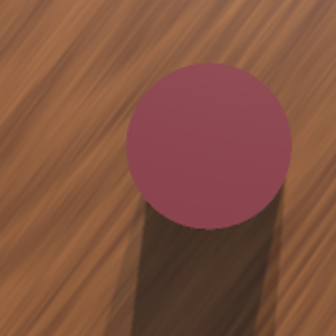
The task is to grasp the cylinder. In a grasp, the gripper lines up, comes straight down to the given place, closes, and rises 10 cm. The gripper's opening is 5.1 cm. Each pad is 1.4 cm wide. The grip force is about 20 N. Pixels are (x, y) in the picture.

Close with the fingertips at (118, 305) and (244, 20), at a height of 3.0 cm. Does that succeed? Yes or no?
Yes
